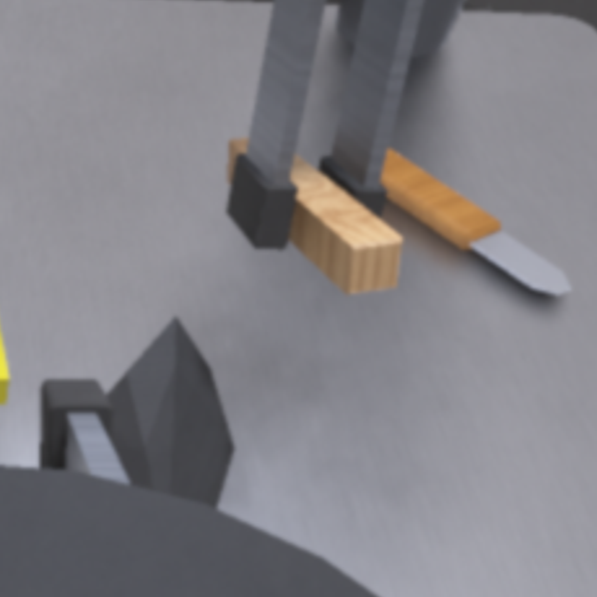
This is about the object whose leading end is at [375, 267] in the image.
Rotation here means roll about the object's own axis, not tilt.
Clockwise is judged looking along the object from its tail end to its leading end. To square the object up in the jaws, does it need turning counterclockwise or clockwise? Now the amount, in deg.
counterclockwise, 8°
